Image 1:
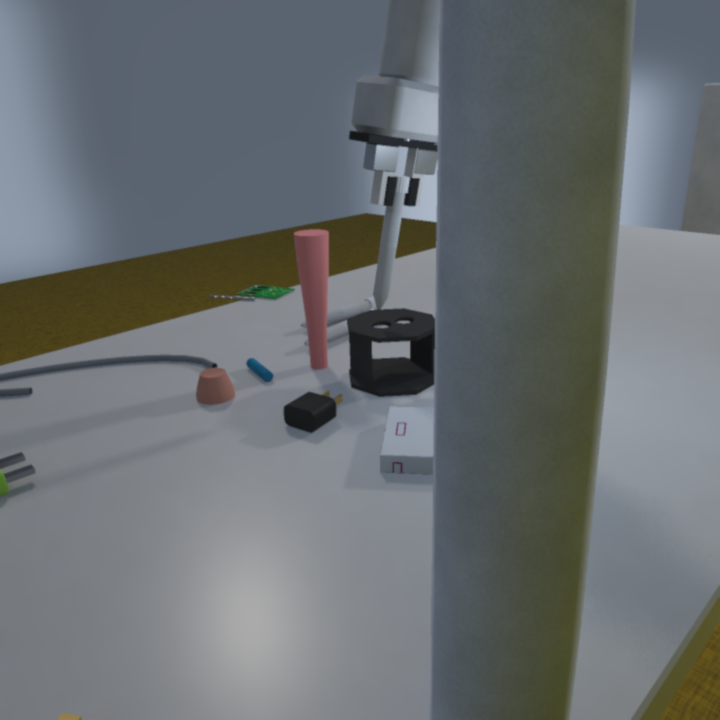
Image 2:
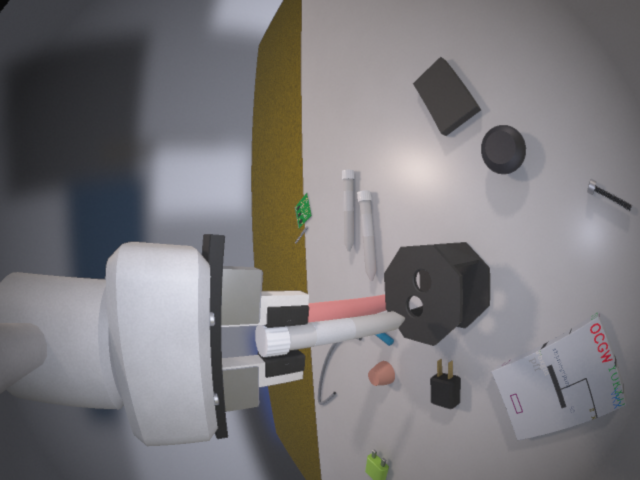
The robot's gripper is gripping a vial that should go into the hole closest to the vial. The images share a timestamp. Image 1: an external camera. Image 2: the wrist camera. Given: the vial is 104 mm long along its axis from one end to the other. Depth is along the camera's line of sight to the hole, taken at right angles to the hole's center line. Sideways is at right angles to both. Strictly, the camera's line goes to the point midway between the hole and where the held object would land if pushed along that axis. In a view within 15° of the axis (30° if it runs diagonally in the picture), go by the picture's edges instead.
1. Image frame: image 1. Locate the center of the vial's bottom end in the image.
(378, 309)
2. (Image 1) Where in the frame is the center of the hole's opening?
(380, 324)
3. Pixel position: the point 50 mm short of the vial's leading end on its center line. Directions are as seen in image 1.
(388, 247)
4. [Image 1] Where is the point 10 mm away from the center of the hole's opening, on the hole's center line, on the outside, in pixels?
(380, 312)
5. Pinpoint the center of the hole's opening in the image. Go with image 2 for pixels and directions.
(414, 307)
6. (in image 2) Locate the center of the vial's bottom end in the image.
(403, 318)
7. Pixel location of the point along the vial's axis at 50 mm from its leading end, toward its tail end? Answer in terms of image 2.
(350, 328)
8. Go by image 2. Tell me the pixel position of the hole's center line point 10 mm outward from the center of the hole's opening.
(405, 309)
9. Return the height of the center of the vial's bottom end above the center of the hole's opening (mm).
14.8 mm
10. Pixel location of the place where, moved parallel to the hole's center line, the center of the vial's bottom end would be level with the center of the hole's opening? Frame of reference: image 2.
(416, 314)
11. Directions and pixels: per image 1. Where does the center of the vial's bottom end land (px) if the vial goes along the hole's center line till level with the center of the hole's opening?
(379, 326)
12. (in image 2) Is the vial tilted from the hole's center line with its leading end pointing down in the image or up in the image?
down
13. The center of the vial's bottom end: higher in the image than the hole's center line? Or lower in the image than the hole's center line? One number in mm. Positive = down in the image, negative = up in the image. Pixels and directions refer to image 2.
5.7
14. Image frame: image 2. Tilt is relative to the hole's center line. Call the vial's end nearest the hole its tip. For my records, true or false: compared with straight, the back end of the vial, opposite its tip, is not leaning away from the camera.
True
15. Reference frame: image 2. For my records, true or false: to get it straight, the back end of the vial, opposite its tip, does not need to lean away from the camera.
False
